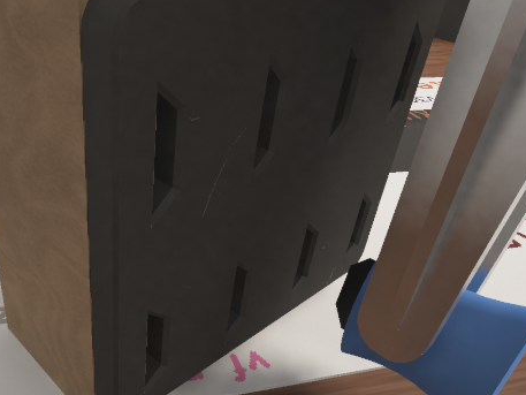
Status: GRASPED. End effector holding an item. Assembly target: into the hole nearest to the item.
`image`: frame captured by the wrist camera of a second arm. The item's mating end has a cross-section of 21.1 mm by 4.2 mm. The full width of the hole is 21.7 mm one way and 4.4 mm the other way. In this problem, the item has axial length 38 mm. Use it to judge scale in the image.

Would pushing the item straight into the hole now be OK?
Not yet. Turn the item 9 degrees counterclockwise, as seen from its tail end. Then push it straight in.

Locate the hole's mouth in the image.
(305, 260)

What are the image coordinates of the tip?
(345, 283)

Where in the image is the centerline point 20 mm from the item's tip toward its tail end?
(421, 328)

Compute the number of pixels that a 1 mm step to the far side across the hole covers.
1.5

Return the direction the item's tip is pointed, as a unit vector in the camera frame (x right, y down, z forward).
[-0.65, -0.46, 0.61]

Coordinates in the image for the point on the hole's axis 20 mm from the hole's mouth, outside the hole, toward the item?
(373, 299)

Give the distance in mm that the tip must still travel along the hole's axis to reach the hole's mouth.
12 mm

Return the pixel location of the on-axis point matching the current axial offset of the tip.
(345, 283)

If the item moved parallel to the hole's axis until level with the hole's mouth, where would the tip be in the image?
(305, 260)

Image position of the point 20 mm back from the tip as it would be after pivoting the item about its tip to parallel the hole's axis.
(421, 328)

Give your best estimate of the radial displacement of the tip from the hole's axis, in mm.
0
